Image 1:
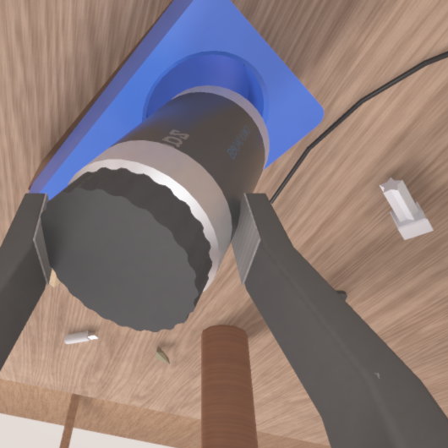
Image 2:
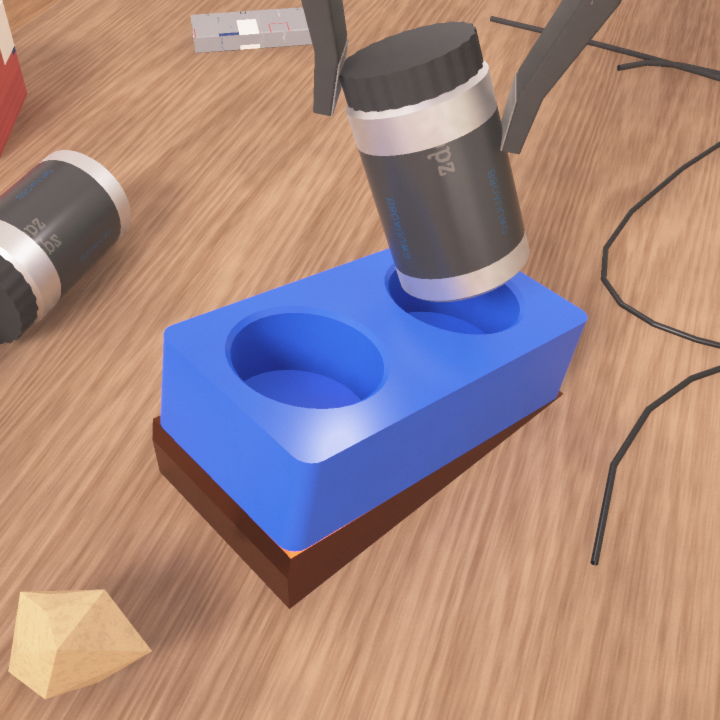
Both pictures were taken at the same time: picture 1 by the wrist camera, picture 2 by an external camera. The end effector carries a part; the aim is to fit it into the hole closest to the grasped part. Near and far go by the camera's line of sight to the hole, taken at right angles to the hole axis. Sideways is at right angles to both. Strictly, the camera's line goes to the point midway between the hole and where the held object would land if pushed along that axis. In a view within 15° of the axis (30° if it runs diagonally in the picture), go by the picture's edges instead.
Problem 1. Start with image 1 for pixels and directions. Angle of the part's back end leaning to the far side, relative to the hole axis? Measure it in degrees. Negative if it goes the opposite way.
-13
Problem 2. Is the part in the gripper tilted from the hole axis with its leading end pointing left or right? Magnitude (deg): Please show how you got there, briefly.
Leading end at (209, 144)
50 mm back along its center line: (167, 197)
If it were straight, that would be at (232, 208)
The difference has a component of 56.8 px left
At about 2.85 px/mm, that's 56.8 / 2.85 = 19.9 mm
Its back end leans asin(19.9 / 50) = 23° that way, so its leading end points right
Answer: 23° right
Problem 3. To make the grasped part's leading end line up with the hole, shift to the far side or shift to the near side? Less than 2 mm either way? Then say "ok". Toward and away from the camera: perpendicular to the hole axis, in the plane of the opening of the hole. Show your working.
Image 1: leading end at (209, 144), hole at (204, 119)
Image 2: leading end at (464, 268), hole at (455, 291)
Let g be the gap along the axis, d the offset away from image 1's camera, and s the offset to the right in image 1
s ≈ -2.1 mm
In image 1 it looks 11.3 mm out along the axis: 0.41 g + 0.91 d + 0.01 s = 11.3
In image 2 it looks 10.0 mm out along the axis: 0.86 g - 0.44 d + 0.28 s = 10.0
Solving: g = 15.2 mm, d = 5.6 mm
Answer: Near side
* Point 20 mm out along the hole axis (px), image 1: (211, 137)
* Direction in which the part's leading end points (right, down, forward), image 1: [0.45, -0.55, 0.70]
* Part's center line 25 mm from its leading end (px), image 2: (449, 213)
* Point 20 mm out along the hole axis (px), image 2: (466, 250)
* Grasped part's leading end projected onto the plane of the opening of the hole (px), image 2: (456, 299)
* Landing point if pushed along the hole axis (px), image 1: (204, 130)
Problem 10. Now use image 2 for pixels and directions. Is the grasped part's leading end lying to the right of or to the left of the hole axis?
Right
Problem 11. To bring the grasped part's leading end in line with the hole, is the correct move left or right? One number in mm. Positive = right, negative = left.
-1.2
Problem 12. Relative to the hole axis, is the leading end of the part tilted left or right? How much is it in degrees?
27° right
